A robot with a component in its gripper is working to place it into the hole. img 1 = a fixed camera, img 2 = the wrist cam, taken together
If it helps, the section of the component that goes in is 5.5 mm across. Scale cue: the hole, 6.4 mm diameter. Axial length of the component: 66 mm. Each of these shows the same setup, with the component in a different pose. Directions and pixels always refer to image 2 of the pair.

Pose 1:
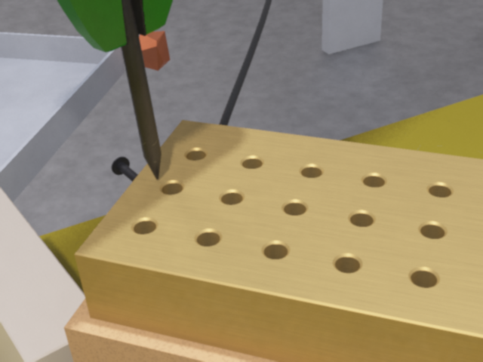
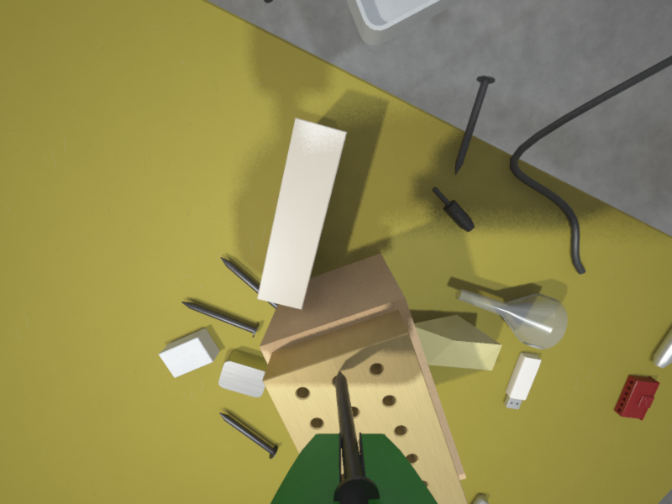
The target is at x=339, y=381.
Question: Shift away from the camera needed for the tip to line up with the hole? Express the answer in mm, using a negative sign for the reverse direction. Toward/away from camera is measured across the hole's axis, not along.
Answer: 6.1

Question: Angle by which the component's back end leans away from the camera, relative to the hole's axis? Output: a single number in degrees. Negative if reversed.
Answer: -8

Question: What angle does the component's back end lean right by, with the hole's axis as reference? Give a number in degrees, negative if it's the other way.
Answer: 3
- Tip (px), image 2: x=339, y=371
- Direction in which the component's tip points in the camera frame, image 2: [-0.06, -0.12, 0.99]

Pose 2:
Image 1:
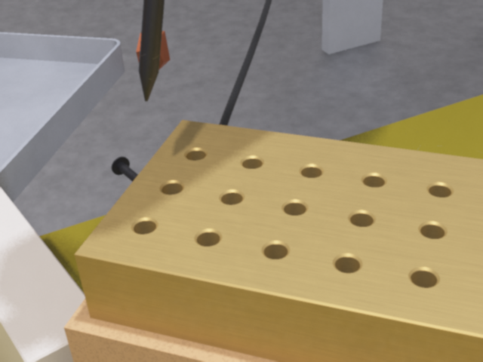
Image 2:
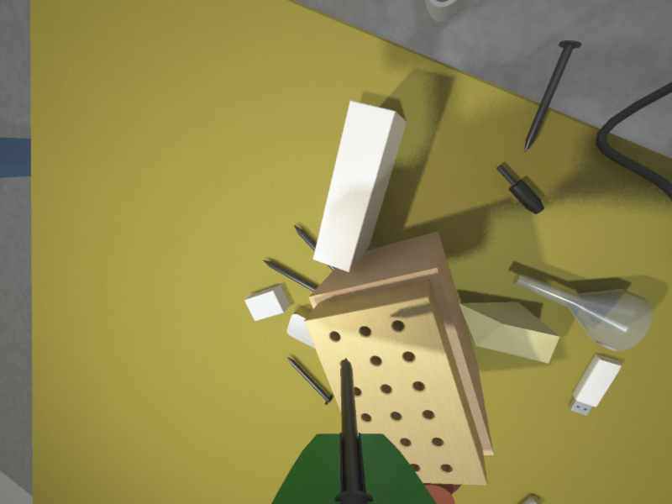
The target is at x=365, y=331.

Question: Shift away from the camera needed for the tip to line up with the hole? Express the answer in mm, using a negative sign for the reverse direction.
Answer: 1.8

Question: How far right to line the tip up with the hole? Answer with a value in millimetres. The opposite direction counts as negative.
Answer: 3.4

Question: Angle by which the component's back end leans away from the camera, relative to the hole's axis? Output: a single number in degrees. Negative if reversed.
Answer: -8

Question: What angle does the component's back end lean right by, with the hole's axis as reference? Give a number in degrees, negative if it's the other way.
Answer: 16
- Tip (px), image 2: x=345, y=358
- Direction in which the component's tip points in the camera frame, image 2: [0.00, -0.27, 0.96]

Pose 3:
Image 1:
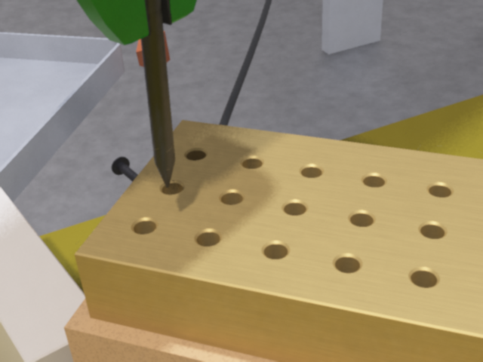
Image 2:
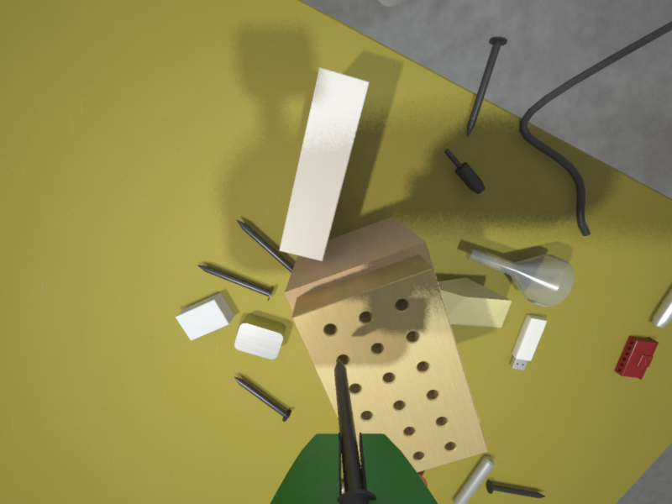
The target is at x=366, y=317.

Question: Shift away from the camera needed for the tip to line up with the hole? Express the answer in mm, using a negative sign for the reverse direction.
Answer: -12.0

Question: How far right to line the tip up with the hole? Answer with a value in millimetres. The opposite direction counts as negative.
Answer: 15.6

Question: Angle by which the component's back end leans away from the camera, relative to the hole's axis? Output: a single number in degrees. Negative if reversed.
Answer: 0

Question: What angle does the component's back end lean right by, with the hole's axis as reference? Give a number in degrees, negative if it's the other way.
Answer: 3
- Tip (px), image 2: x=338, y=359
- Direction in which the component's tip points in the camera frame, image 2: [-0.06, -0.26, 0.96]

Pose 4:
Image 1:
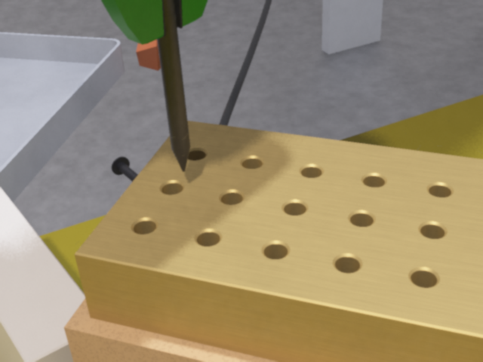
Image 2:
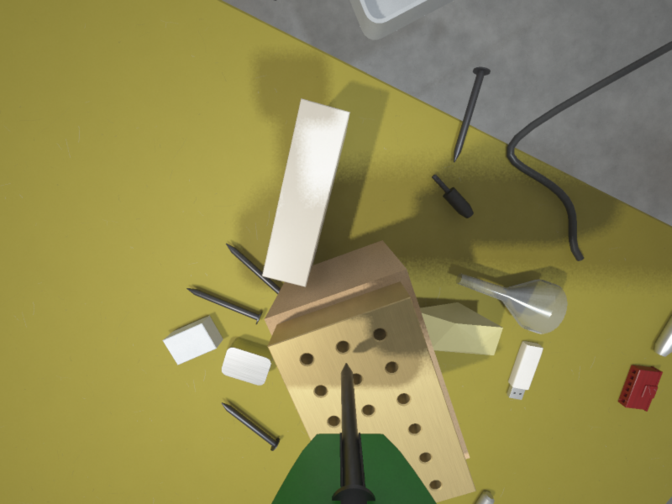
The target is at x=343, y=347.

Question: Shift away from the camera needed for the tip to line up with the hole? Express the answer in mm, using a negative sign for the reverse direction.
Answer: -4.5

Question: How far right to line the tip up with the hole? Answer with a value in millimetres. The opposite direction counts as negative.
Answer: -1.2

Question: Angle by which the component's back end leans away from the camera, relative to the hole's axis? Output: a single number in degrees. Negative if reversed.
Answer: 0

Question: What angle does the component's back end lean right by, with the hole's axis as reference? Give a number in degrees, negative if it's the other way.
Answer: 0
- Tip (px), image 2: x=346, y=363
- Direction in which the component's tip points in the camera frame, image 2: [0.00, -0.21, 0.98]

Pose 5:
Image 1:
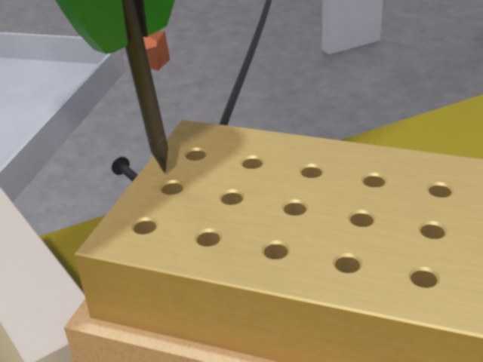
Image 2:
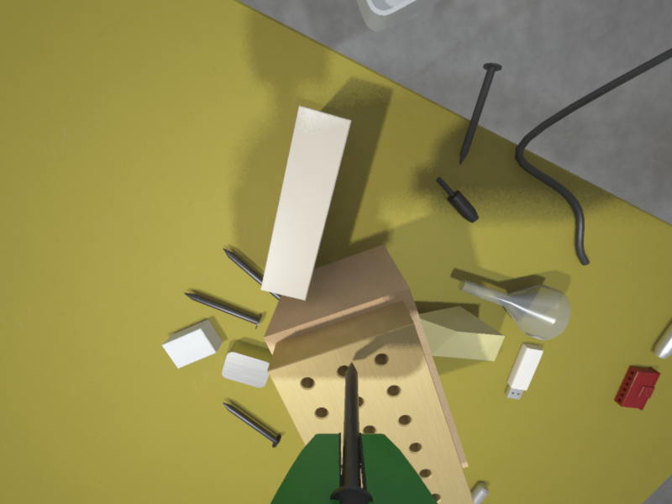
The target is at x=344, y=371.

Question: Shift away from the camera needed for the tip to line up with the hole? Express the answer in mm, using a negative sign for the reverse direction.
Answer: 6.0

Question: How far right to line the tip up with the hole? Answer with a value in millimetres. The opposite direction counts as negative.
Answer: -3.7

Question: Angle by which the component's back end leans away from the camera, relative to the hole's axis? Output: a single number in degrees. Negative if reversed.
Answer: -4

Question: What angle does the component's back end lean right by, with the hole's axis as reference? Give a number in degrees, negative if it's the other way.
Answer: -3
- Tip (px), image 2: x=351, y=362
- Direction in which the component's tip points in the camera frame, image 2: [0.05, -0.22, 0.97]
